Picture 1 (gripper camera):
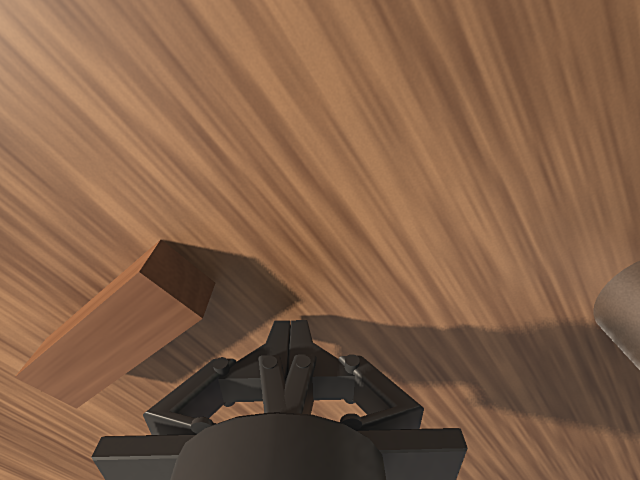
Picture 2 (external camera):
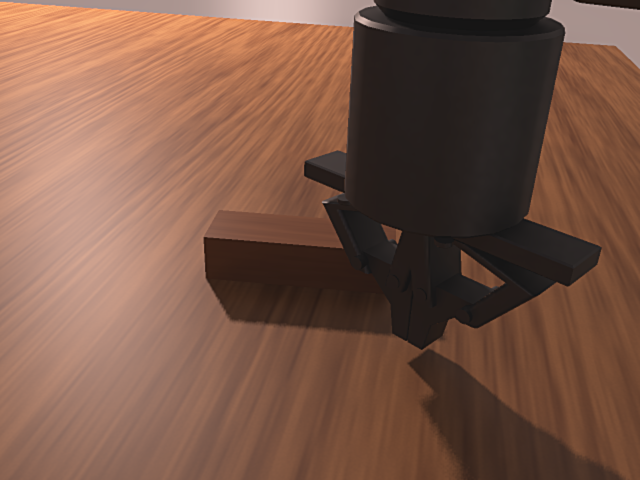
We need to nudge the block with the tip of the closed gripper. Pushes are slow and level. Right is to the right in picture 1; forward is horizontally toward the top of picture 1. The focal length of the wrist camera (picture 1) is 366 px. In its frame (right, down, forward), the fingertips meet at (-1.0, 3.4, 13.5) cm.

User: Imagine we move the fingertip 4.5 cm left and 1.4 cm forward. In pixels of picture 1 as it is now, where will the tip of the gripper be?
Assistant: (159, 304)

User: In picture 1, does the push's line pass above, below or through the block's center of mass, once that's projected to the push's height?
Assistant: Above it

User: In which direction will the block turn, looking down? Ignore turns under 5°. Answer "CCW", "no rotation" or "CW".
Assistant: CCW
